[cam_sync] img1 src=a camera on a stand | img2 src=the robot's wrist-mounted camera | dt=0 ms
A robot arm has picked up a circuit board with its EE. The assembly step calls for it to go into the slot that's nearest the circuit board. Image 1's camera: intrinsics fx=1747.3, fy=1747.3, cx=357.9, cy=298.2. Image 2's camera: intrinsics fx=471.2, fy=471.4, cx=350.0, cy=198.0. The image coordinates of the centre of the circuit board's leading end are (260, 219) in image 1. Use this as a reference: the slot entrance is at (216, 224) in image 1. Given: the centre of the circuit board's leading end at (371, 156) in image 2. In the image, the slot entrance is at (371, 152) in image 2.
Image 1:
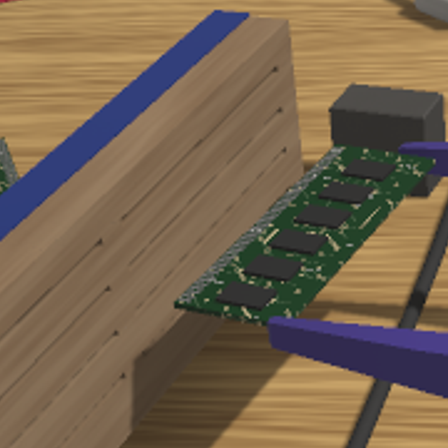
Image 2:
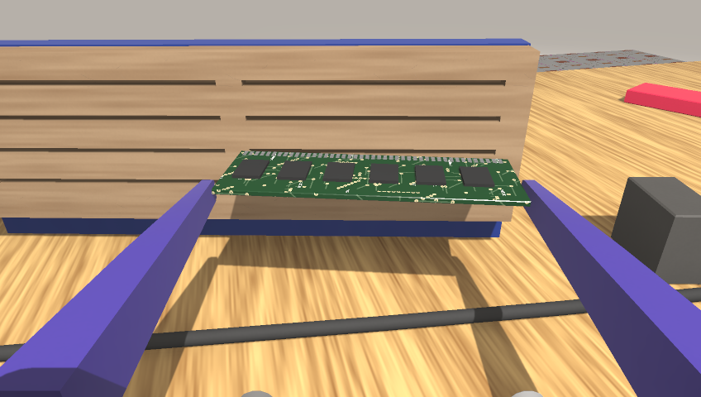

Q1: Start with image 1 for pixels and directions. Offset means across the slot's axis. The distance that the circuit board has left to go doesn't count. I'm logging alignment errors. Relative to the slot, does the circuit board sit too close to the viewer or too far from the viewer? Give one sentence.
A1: It sits too close to the viewer.
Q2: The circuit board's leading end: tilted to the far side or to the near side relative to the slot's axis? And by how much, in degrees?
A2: far side, 2.8 deg
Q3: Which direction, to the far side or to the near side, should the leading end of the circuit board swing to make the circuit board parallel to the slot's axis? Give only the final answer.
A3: near side
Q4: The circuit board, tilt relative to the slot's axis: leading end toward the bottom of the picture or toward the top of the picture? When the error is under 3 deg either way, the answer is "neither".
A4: neither
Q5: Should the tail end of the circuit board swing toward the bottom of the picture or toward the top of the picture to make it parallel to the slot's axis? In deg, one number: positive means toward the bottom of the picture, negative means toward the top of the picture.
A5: -1.7
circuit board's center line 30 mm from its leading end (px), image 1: (362, 237)
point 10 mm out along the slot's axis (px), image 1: (250, 229)
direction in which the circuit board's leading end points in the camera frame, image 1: [-0.90, -0.17, 0.40]
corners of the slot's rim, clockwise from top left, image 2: (253, 148), (491, 149), (490, 155), (254, 154)
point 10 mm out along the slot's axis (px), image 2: (371, 162)
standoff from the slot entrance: 13.5 mm
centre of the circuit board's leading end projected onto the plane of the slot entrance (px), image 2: (371, 142)
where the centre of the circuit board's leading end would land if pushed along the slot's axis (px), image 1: (214, 213)
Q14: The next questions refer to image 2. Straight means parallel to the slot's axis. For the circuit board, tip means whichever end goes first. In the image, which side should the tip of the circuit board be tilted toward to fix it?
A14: Left
